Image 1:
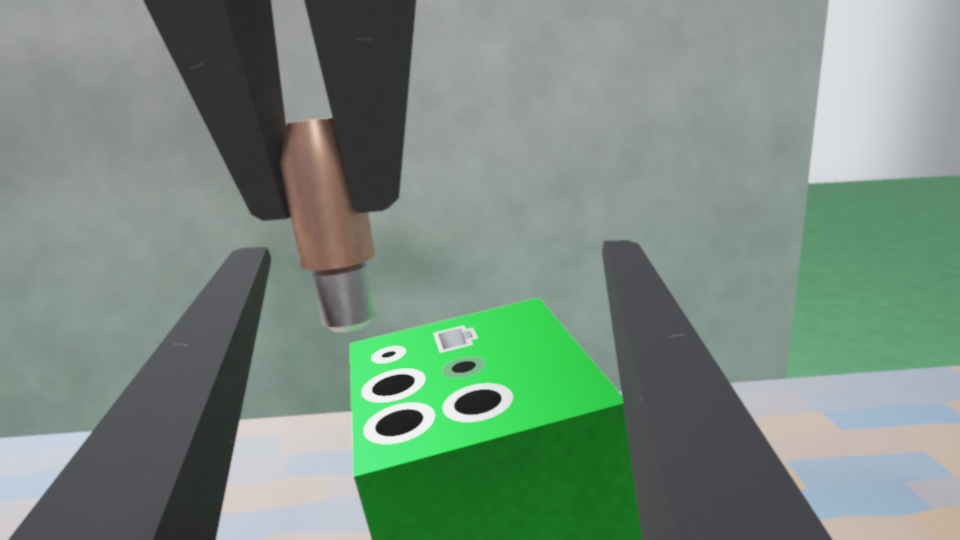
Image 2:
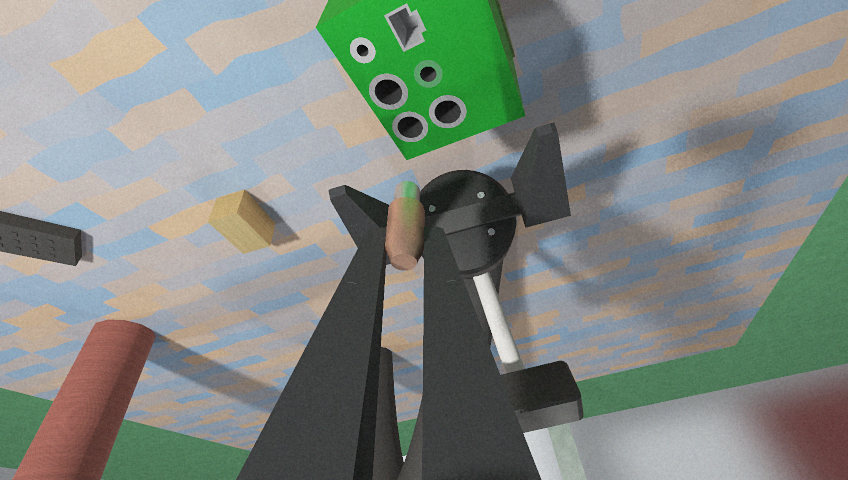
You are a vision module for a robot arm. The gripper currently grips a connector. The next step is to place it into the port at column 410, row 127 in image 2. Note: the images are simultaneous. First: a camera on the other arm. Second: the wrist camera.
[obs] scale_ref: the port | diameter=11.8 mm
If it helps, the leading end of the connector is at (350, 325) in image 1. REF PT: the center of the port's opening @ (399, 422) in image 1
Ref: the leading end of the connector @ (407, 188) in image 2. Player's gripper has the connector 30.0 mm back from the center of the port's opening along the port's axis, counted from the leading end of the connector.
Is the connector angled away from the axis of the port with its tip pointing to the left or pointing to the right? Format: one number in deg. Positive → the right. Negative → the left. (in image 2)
-1
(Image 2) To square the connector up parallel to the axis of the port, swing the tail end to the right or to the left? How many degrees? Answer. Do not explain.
1° left
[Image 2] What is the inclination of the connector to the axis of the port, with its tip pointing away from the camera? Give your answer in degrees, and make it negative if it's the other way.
5
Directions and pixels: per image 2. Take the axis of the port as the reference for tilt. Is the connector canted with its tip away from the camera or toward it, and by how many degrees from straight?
Tip away from the camera, 5°
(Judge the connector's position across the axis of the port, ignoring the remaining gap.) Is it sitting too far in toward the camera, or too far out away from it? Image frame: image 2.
Too far out away from it
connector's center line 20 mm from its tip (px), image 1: (333, 230)
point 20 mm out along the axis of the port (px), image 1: (380, 346)
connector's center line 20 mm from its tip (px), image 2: (405, 220)
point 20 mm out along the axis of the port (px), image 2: (407, 155)
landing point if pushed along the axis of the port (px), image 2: (411, 144)
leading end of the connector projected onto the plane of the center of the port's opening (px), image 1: (383, 448)
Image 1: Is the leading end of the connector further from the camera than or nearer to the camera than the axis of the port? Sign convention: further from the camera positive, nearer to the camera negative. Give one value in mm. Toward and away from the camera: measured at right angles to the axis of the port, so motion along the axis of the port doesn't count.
-8.7
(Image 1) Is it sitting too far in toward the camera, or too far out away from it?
Too far in toward the camera
